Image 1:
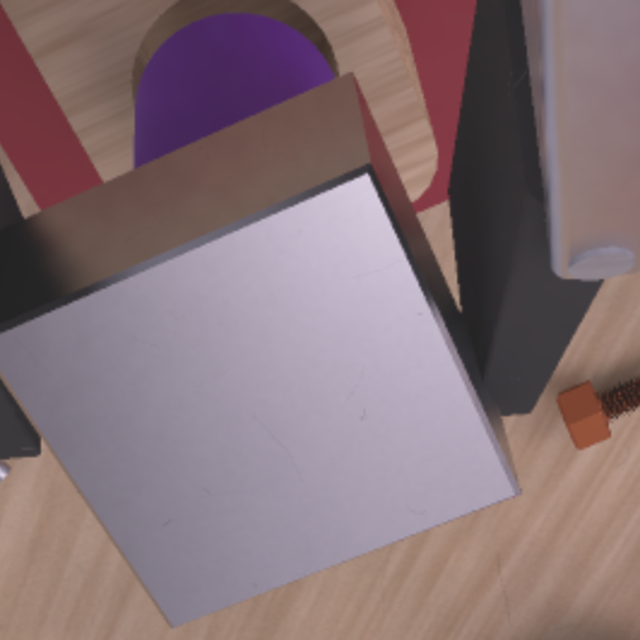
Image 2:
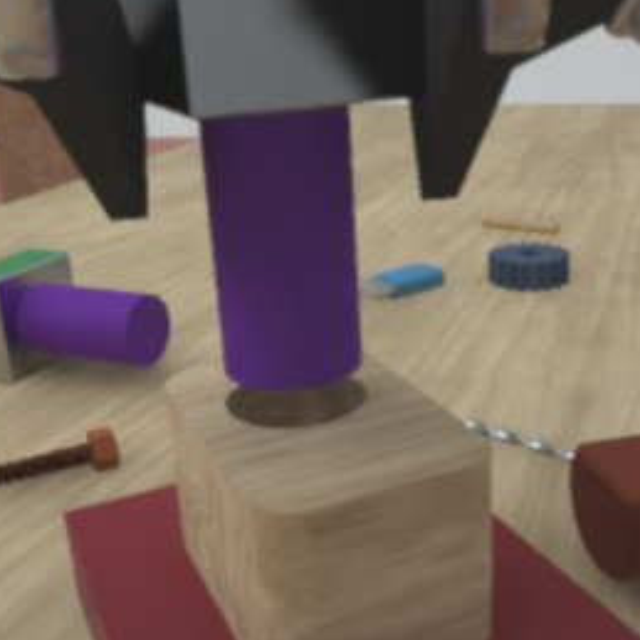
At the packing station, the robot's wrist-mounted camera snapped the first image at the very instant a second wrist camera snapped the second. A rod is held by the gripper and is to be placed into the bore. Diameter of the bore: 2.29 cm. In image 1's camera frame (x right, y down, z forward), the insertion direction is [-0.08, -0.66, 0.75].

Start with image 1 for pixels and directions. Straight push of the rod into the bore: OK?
Yes. It's lined up and straight, so guide it straight in.
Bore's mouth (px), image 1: x=236, y=89
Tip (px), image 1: x=238, y=114
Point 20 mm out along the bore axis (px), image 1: x=242, y=171
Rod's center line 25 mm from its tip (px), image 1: x=246, y=225
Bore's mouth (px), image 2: x=296, y=397
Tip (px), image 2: x=293, y=362
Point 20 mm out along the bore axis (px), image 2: x=287, y=278
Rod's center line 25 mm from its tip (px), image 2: x=281, y=209
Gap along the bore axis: 5.9 mm
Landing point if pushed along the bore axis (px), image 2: x=296, y=396
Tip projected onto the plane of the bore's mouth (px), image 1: x=236, y=91
